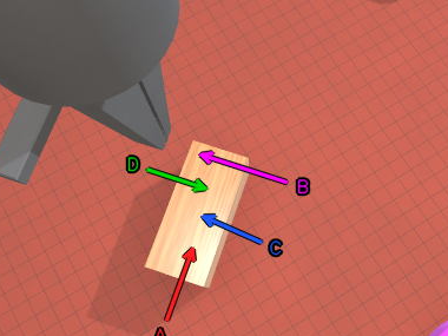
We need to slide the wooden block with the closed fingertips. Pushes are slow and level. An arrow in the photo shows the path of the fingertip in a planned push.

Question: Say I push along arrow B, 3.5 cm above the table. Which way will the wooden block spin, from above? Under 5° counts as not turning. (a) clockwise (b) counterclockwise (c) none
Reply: b
